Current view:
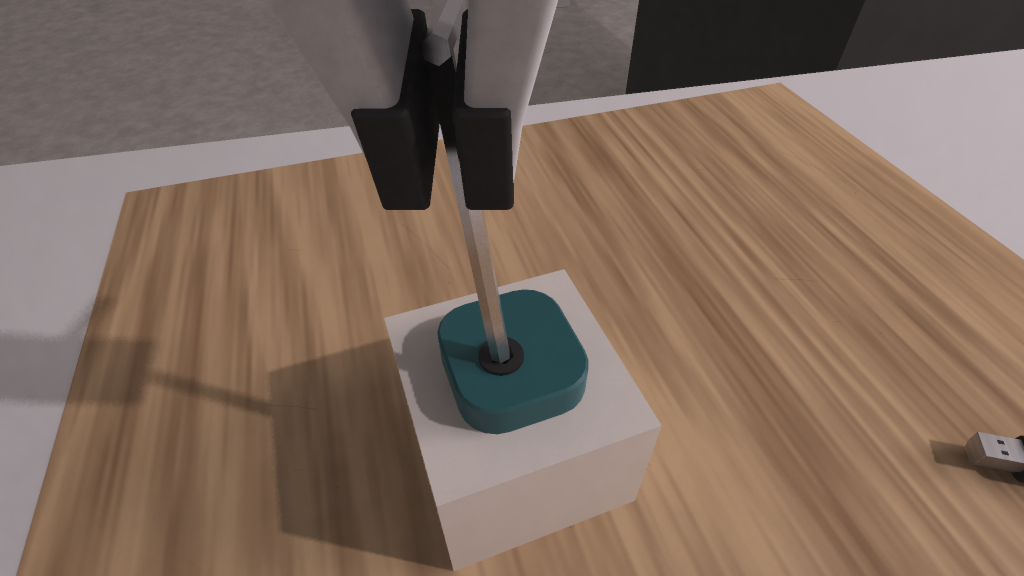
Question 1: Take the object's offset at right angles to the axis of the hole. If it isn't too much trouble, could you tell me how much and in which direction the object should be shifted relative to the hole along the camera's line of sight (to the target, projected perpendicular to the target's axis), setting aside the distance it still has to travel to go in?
1.0 mm away from the camera
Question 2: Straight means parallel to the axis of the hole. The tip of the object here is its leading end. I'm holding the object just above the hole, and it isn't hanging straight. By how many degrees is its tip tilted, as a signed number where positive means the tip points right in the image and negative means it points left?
6°
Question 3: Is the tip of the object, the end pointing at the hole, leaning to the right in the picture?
Yes
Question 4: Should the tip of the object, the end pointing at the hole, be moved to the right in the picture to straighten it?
No
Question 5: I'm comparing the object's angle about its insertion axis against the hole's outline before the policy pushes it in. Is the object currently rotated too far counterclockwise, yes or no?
No.
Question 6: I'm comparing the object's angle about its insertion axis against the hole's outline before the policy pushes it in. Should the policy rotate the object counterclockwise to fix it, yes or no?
Yes.
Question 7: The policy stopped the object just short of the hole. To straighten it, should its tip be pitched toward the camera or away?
Its tip should be pitched away from the camera.
